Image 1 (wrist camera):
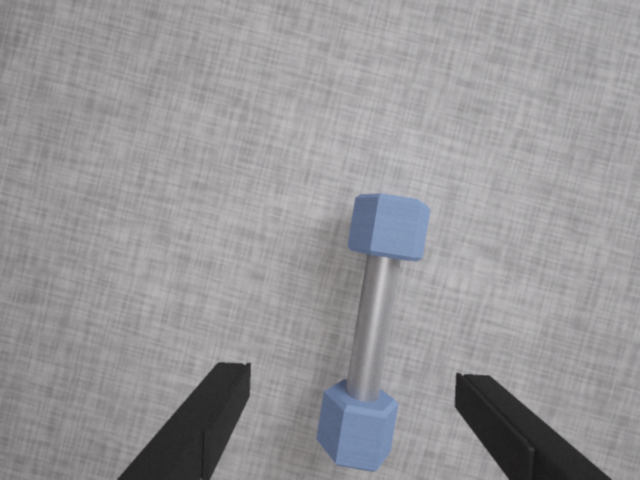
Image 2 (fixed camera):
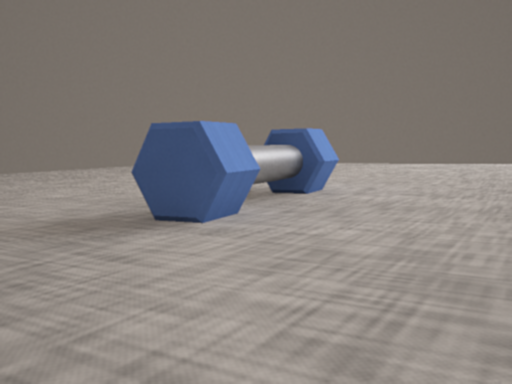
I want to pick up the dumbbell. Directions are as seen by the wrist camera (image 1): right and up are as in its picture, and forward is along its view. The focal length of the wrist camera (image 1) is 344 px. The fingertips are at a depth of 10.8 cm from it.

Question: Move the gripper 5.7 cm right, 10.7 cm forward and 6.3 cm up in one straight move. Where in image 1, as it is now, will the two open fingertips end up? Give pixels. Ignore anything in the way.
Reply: [375, 210] and [478, 214]

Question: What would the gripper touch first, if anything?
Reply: Nothing
